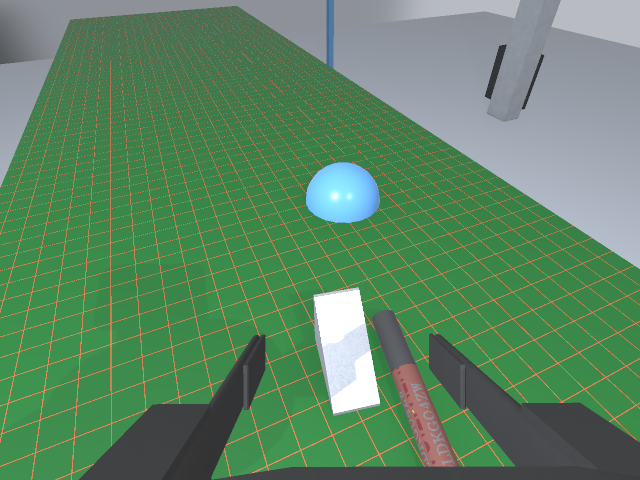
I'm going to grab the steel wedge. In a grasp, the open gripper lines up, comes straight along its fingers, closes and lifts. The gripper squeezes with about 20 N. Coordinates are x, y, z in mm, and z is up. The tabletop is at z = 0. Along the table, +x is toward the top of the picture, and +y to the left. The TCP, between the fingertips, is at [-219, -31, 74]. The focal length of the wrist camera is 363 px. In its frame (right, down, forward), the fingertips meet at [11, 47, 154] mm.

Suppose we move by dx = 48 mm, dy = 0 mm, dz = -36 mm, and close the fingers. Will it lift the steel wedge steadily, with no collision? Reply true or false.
false

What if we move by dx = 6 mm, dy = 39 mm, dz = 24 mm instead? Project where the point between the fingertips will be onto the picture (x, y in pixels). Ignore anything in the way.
[248, 304]

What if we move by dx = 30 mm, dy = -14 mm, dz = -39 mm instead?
[367, 341]

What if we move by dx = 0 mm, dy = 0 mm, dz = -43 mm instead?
[343, 398]

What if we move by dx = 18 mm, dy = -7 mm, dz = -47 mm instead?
[354, 369]
